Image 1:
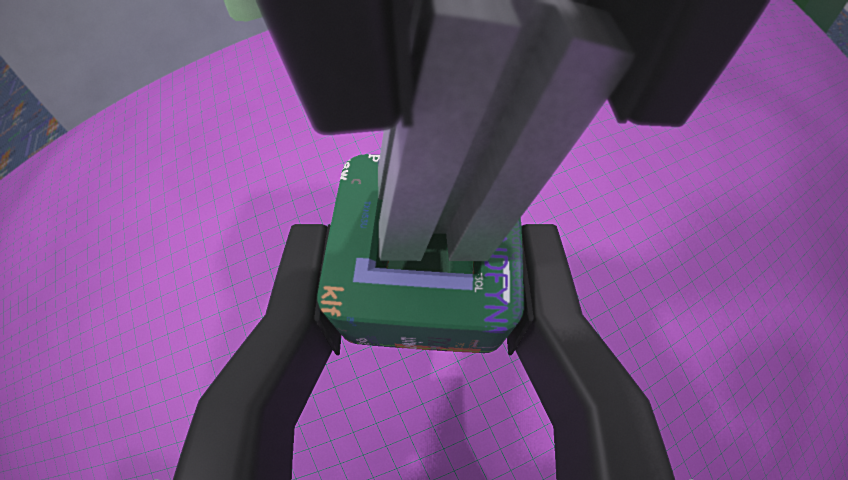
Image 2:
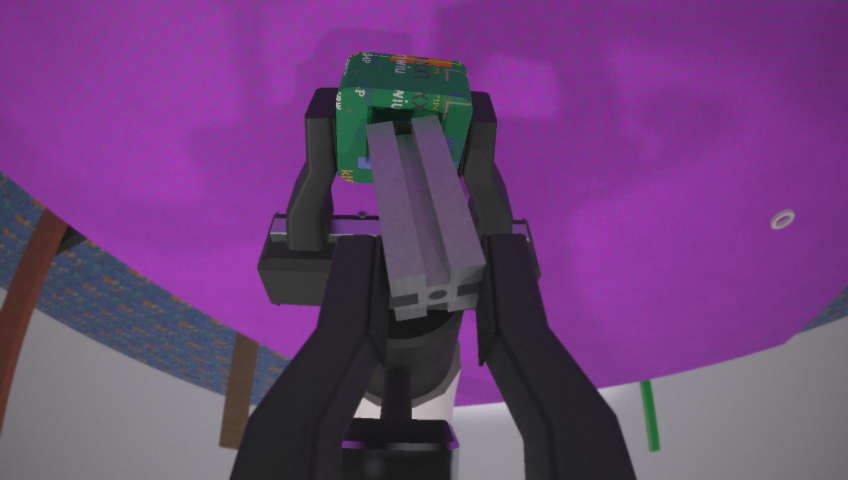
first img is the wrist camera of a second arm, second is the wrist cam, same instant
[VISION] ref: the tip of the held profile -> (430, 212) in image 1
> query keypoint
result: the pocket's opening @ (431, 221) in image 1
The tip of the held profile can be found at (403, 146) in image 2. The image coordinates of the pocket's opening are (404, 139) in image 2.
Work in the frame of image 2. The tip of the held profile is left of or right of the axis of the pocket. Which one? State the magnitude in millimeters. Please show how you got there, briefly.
Leading end at (403, 146), pocket at (404, 139)
Gap along the axis ≈ 3.4 mm
Pushed straight in, it lands at (403, 138)
Its miss has a component of 0.5 px left
Scale that way ≈ 3.36 px/mm
Offset = 0.5 / 3.36 = 0.1 mm
Answer: left, 0.1 mm
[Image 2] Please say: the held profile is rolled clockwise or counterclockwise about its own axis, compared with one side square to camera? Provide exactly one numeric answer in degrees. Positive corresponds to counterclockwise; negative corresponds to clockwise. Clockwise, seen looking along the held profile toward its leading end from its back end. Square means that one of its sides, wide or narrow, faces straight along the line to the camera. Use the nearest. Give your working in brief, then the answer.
Across its leading end, its midline runs from (369, 151) to (437, 141)
Square to the camera, that would run from (370, 154) to (436, 138)
So it's rolled about 6° clockwise
Answer: -6
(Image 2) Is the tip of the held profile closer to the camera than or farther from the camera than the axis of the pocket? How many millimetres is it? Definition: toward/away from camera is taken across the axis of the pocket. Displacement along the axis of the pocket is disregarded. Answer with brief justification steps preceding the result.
Image 2: leading end at (403, 146), pocket at (404, 139)
Image 1: leading end at (430, 212), pocket at (431, 221)
Let g be the gap along the axis, d the offset away from image 2's camera, and s the offset to the right in image 2
s ≈ -0.1 mm
In image 2 it looks 2.2 mm out along the axis: 0.65 g + 0.76 d = 2.2
In image 1 it looks 1.7 mm out along the axis: 0.49 g - 0.87 d - 0.01 s = 1.7
Solving: g = 3.4 mm, d = 0.0 mm
Answer: 0.0 mm
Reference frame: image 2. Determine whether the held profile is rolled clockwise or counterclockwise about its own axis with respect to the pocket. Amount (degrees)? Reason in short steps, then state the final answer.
Across its leading end, its midline runs from (369, 151) to (437, 141)
Matched to the pocket, that would run from (369, 147) to (436, 145)
So it's rolled about 8° counterclockwise
Answer: counterclockwise, 8°
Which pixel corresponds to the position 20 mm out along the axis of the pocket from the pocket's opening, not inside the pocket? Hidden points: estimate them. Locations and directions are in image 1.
(432, 159)
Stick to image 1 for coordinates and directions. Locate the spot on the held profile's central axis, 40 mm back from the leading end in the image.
(496, 43)
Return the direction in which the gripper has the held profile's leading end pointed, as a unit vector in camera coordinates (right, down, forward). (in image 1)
[-0.18, 0.44, 0.88]
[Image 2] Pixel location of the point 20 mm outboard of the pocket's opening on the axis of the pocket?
(401, 187)
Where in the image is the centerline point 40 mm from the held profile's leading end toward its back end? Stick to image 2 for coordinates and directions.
(429, 260)
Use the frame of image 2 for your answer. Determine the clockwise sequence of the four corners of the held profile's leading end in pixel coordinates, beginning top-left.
(365, 125), (437, 115), (436, 165), (373, 175)
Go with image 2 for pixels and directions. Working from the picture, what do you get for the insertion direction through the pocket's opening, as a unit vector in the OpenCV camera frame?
[0.00, -0.81, 0.59]
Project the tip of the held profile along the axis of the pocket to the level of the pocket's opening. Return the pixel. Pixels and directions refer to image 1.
(430, 221)
